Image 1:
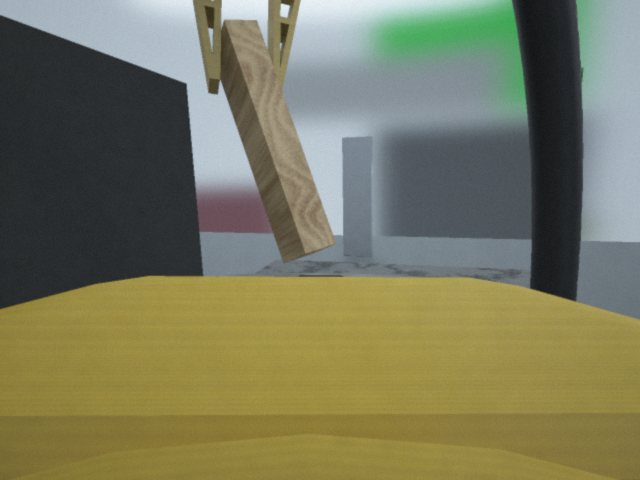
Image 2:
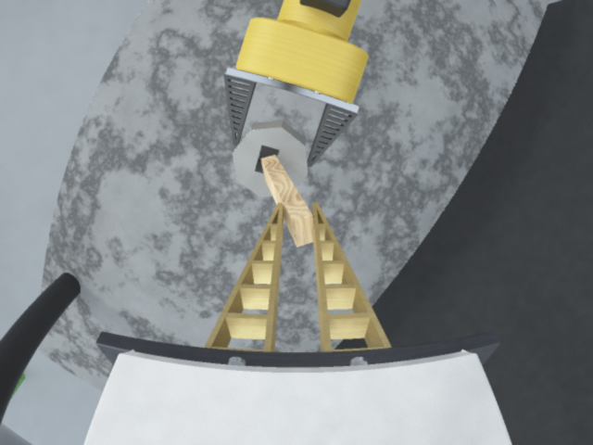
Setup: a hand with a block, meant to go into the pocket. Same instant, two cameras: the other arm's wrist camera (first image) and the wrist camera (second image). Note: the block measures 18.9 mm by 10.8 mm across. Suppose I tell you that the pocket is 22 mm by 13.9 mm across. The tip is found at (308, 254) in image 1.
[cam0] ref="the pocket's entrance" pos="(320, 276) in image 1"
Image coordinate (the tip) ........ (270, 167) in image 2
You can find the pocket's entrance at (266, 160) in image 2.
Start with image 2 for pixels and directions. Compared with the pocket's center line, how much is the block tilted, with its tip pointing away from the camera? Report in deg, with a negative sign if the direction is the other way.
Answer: -1
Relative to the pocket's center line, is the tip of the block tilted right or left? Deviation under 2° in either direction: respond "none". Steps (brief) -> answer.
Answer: Tip at (270, 167)
50 mm back along its center line: (290, 205)
If it were straight, that would be at (262, 199)
The difference has a component of 28.7 px right
At about 1.7 px/mm, that's 28.7 / 1.7 = 16.9 mm
Its tail end leans asin(16.9 / 50) = 20° that way, so its tip points left
=> left
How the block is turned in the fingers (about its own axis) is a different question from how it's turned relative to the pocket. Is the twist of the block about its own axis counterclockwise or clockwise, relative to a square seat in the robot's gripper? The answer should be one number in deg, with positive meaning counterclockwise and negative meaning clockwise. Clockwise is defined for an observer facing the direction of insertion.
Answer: 7
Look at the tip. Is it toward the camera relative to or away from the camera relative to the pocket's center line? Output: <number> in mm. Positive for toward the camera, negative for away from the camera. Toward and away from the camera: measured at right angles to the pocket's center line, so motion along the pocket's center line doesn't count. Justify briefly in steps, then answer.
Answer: Image 2: tip at (270, 167), pocket at (266, 160)
Image 1: tip at (308, 254), pocket at (320, 276)
Let g be the gap along the axis, d the offset away from image 2's camera, and s the offset to the right in image 2
s ≈ 3.8 mm
In image 2 it looks 4.4 mm out along the axis: 0.35 g + 0.93 d - 0.02 s = 4.4
In image 1 it looks 6.9 mm out along the axis: 1.0 g + 0.04 d = 6.9
Solving: g = 6.8 mm, d = 2.2 mm
=> -2.2
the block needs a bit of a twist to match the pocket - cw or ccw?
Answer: cw
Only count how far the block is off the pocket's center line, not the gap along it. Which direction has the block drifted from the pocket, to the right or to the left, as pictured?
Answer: It has drifted to the right.
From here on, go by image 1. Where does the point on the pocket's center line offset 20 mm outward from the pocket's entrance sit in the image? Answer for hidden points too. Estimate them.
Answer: (320, 212)
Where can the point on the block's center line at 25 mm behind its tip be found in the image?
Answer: (283, 181)
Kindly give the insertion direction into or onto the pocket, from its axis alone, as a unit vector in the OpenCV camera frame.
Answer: [-0.01, 1.00, -0.06]
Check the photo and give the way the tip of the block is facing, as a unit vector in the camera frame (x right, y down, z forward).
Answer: [0.33, 0.94, -0.06]
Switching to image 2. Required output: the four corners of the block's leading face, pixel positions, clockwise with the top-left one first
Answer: (260, 158), (275, 154), (279, 176), (265, 180)
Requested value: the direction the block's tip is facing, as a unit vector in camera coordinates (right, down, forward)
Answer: [-0.32, -0.58, 0.75]
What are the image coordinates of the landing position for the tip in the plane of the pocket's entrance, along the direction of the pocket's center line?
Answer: (270, 164)
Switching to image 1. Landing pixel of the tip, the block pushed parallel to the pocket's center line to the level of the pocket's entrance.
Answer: (308, 275)
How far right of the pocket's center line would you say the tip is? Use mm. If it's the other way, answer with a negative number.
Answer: -3.8
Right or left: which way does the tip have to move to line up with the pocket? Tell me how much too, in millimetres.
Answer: 3.8 mm right
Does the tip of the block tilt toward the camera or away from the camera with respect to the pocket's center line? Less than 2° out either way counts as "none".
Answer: none
